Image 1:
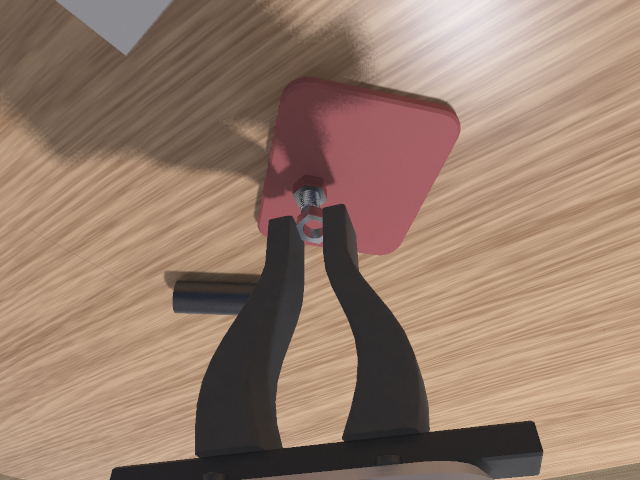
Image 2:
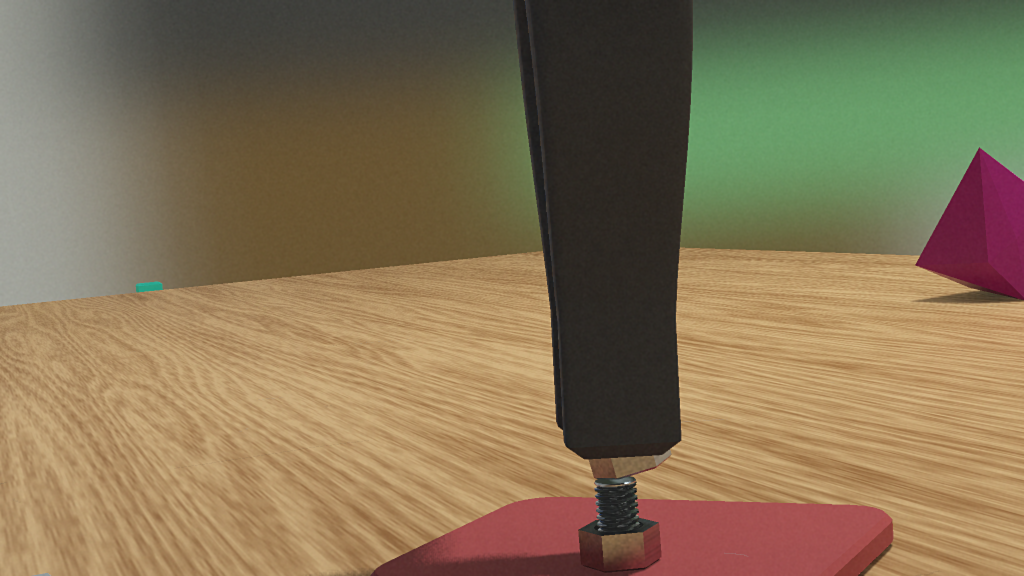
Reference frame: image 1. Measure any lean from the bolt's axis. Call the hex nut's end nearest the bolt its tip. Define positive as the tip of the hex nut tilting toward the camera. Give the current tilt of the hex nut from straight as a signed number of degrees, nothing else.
-11

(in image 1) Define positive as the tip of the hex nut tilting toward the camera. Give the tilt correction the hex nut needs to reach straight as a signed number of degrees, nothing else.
11

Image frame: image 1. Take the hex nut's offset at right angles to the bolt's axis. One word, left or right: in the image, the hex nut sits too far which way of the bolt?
right

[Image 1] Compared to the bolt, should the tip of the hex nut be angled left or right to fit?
Left.

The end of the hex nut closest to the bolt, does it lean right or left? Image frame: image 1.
It leans right.

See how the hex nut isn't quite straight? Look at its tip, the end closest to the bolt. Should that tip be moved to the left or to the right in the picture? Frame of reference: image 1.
Left

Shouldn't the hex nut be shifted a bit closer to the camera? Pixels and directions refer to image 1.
Yes

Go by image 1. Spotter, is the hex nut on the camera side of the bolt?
No
